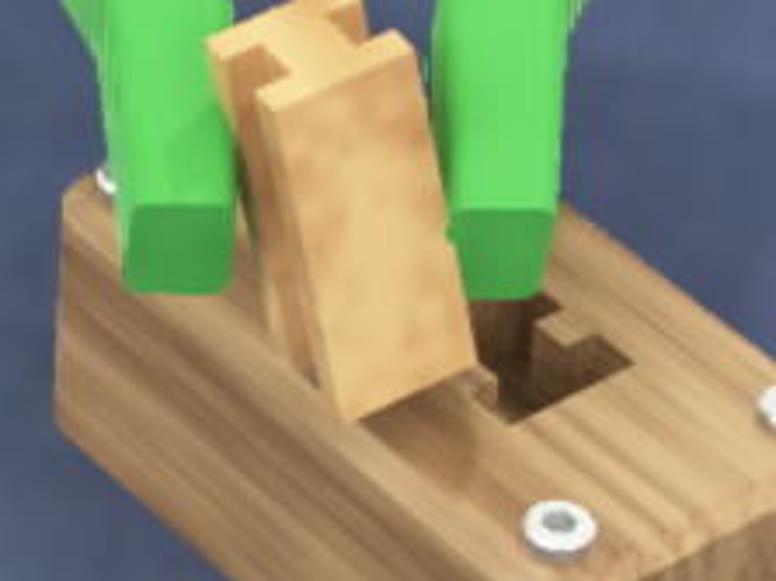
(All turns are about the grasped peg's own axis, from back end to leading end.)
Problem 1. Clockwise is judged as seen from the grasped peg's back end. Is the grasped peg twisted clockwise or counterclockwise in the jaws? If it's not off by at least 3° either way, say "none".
Counterclockwise
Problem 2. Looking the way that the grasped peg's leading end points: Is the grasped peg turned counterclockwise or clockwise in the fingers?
Counterclockwise
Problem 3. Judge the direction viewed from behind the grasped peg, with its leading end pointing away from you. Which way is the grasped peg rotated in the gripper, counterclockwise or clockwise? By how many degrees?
24° counterclockwise
